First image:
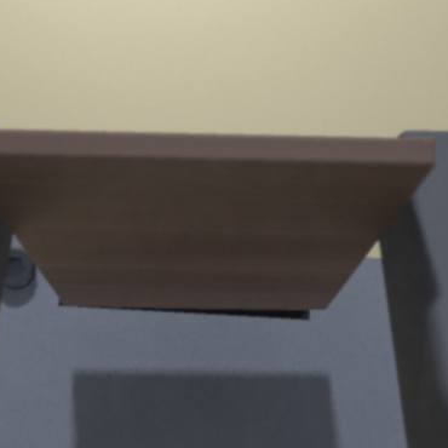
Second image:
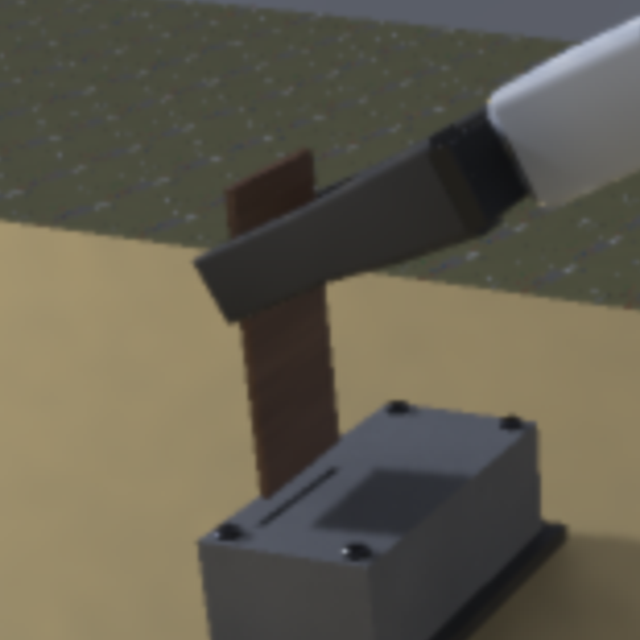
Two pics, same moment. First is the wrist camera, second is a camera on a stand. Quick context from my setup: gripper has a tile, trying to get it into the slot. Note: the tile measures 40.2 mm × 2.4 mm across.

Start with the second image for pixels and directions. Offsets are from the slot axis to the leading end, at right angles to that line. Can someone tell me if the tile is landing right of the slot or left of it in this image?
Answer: It's landing right of it.
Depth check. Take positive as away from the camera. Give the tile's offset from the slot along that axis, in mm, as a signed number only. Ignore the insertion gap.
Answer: +1.3
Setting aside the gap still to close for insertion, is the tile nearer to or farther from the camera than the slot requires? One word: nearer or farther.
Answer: farther
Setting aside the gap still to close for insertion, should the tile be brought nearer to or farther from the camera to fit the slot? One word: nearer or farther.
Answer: nearer
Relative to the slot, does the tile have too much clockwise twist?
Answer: No.
